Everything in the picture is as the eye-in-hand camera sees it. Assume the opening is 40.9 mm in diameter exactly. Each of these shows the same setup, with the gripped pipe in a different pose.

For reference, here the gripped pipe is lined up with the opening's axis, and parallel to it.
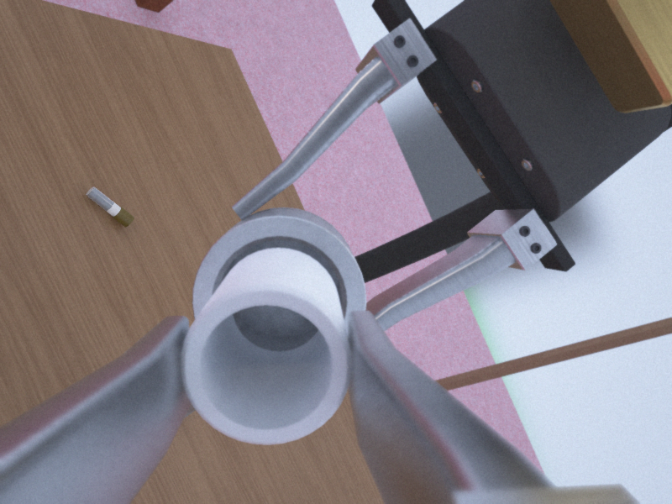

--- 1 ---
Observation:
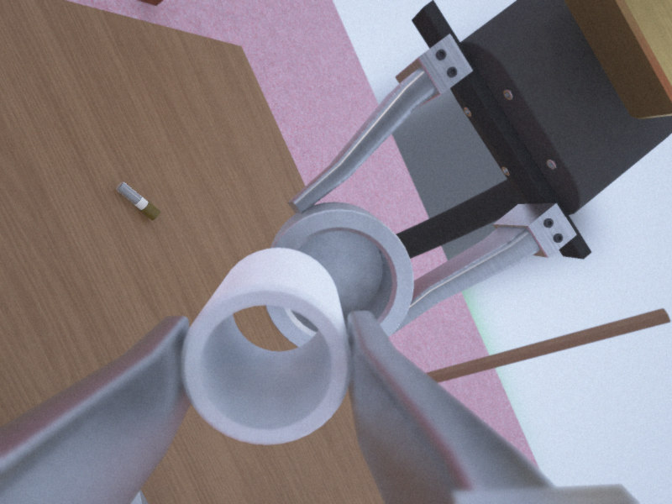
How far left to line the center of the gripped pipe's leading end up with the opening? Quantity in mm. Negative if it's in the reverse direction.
-21.0

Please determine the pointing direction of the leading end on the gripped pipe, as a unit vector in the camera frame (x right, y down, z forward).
[-0.05, -0.17, 0.98]

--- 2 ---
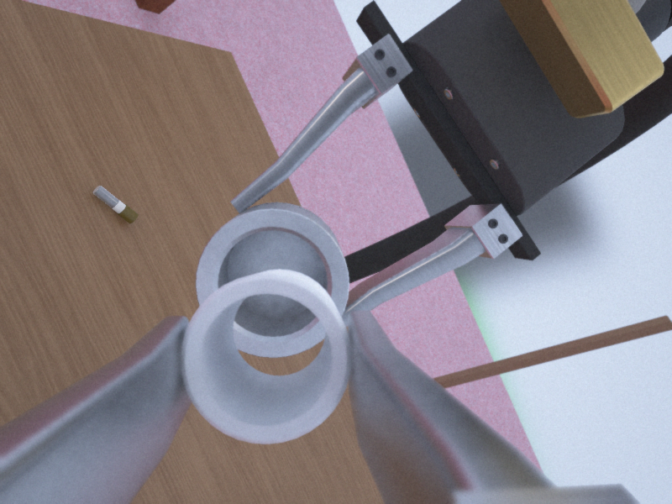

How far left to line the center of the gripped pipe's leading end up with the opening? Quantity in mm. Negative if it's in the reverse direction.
+5.5

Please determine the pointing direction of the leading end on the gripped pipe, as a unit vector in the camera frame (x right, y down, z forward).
[-0.05, 0.01, 1.00]
